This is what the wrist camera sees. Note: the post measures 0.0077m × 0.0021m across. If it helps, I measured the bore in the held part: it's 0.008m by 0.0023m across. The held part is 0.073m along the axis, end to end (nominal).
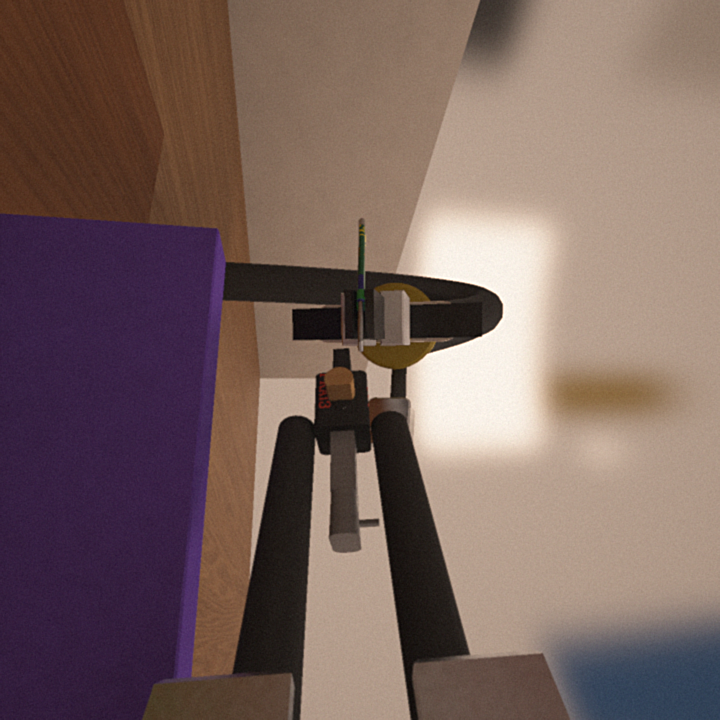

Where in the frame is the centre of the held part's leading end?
(342, 358)
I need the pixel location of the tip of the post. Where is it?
(360, 346)
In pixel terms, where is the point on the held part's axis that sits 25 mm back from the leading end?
(343, 407)
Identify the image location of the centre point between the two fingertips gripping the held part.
(343, 425)
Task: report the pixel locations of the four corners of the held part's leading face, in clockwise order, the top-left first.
(332, 348), (349, 347), (351, 367), (335, 368)
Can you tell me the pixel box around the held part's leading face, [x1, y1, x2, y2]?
[332, 347, 351, 368]
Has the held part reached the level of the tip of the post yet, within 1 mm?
No
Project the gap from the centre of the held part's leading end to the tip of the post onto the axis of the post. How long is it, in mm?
9.8 mm
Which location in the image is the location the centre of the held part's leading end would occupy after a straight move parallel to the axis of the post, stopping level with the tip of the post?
(343, 341)
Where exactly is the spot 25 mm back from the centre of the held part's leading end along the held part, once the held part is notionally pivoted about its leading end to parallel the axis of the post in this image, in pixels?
(339, 408)
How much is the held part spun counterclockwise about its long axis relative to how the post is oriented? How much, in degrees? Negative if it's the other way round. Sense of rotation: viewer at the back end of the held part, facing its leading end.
+1
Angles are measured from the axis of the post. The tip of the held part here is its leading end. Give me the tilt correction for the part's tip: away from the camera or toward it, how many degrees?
Toward the camera, 2°
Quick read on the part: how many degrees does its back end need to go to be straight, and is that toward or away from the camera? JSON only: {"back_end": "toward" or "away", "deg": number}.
{"back_end": "away", "deg": 2}
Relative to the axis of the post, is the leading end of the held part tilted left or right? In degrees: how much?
3 degrees left
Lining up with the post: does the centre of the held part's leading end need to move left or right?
Right
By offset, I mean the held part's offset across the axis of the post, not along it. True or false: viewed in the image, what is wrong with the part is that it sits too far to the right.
False
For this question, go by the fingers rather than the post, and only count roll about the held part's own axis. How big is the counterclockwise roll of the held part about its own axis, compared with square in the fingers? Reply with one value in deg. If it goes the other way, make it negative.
+4
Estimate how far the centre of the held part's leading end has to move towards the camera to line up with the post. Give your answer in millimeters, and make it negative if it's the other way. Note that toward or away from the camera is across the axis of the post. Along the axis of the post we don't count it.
-3.4
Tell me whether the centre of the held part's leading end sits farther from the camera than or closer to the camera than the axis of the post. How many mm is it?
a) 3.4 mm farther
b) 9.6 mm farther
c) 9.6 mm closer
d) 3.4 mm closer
d
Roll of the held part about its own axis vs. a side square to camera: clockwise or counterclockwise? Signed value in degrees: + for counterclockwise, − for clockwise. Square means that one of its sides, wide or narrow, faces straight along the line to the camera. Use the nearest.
+4
